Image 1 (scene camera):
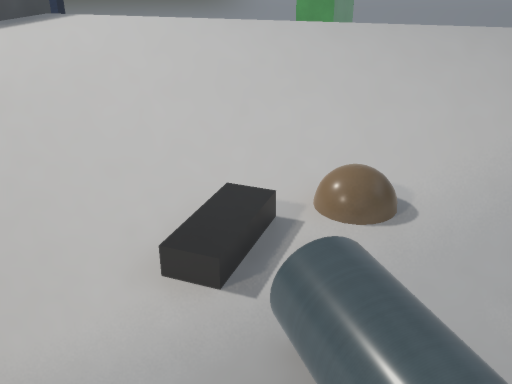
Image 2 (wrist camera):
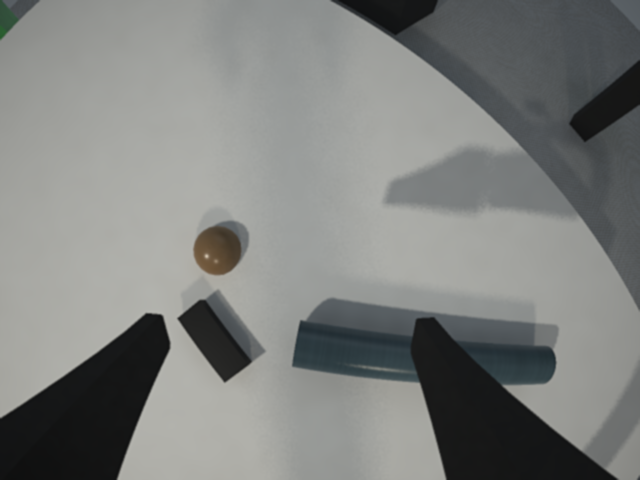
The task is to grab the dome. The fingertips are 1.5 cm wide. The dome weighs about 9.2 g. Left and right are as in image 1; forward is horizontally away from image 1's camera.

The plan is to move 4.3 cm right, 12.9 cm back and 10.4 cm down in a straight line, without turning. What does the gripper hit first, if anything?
The rod
